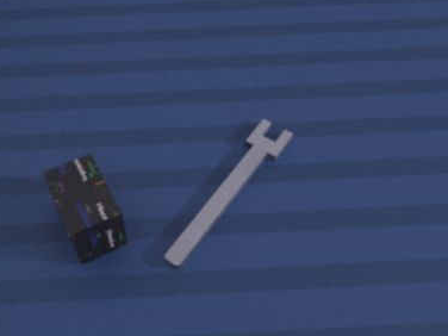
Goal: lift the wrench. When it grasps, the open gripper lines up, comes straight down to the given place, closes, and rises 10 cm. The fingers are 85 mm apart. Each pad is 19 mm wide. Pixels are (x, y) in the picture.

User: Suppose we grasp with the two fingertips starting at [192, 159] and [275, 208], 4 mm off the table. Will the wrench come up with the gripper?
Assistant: Yes
